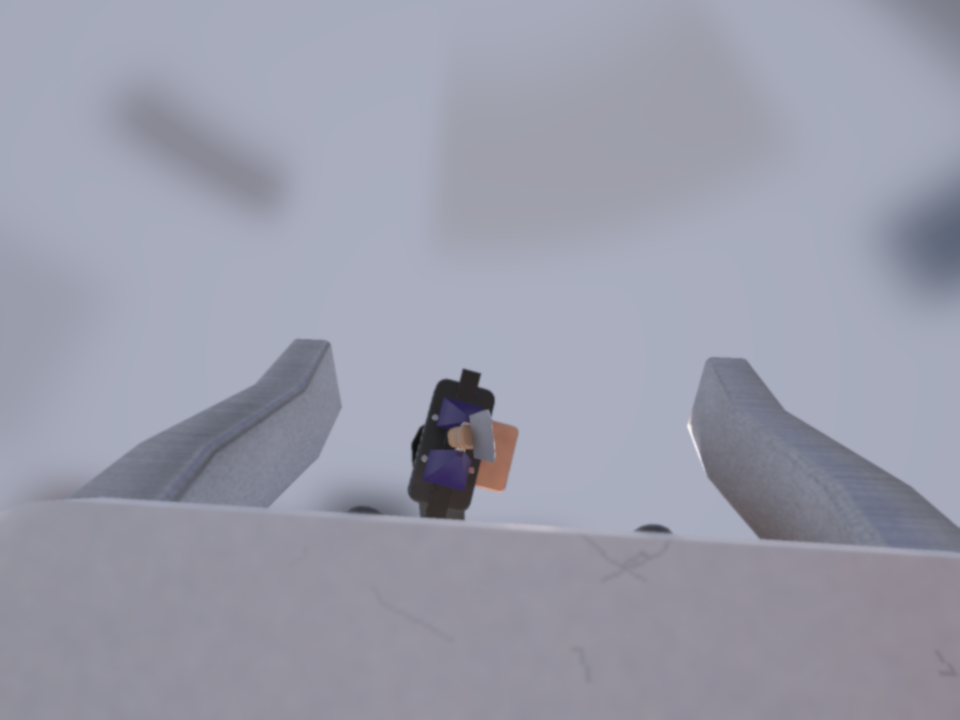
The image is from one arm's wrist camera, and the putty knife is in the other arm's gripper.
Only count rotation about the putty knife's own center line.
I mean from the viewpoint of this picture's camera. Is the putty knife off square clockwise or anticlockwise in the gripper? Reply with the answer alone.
Anticlockwise
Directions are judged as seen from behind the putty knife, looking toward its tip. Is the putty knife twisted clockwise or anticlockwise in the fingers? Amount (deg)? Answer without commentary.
Clockwise, 21.0°
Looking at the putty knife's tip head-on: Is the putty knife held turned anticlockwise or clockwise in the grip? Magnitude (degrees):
Anticlockwise, 21.0°
